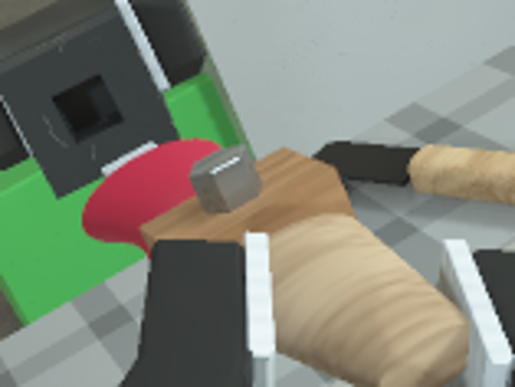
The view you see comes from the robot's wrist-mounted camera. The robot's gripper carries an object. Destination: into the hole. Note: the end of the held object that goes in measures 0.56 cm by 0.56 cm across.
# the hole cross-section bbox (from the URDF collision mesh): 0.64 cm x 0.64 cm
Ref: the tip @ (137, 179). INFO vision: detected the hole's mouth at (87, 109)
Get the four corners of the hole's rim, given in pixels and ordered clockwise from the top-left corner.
(51, 97), (99, 73), (124, 121), (76, 145)
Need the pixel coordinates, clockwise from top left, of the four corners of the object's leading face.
(100, 168), (149, 141), (173, 190), (124, 217)
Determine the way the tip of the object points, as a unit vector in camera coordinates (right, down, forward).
[-0.32, -0.22, 0.92]
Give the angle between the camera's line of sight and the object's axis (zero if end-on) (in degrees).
18.7
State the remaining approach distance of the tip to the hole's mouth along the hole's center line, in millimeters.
Can't tell exactly when looking along the axis: roughly 26 to 43 mm. A side view would settle it.
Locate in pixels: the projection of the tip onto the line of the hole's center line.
(99, 174)
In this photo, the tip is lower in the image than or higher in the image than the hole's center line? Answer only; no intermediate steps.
Lower
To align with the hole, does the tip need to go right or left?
Left
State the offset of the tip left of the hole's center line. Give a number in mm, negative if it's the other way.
-3.8
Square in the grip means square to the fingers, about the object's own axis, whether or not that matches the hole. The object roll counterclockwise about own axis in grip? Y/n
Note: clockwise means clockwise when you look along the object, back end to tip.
Yes
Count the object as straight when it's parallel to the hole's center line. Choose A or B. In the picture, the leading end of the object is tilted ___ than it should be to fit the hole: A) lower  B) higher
A
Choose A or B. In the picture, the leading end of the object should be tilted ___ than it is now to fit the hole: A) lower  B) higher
B
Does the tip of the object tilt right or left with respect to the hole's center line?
Left
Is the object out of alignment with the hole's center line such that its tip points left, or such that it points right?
Left
